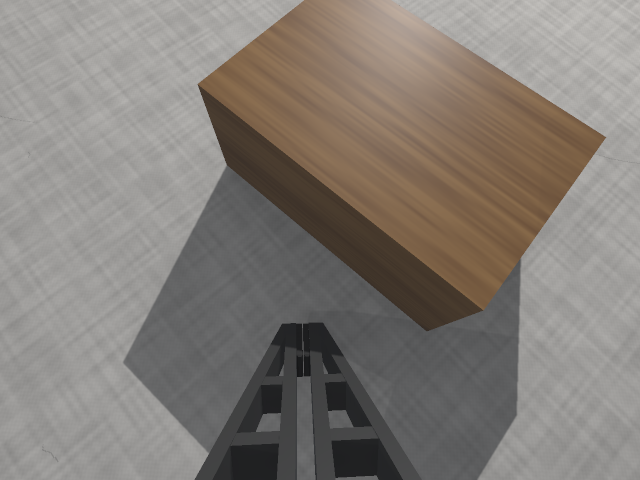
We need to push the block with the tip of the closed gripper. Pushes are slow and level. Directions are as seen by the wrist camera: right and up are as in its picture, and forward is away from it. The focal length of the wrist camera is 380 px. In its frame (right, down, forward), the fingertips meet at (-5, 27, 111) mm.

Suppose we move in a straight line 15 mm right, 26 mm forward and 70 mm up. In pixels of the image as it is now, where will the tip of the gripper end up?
(346, 120)

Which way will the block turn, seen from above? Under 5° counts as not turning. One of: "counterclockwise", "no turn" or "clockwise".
clockwise

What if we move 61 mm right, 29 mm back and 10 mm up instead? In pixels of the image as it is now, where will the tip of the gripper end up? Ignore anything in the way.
(580, 320)

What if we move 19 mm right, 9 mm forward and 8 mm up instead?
(362, 299)

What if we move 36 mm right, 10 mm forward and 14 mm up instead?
(418, 280)
